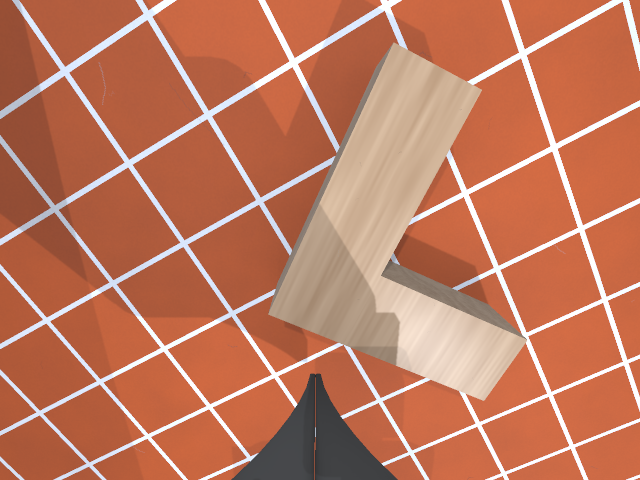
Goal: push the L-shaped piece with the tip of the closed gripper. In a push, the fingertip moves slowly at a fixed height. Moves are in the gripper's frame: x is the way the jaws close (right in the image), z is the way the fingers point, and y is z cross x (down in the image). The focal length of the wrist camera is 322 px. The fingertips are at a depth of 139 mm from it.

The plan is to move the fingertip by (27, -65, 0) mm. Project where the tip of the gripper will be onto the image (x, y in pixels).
(387, 240)

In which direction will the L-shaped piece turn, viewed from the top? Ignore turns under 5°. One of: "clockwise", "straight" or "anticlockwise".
straight

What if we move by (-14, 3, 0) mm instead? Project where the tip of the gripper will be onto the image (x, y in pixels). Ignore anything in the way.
(283, 390)

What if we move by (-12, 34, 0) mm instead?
(288, 446)

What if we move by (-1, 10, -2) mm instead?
(312, 407)

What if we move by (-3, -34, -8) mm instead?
(308, 323)

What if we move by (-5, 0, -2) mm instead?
(303, 387)
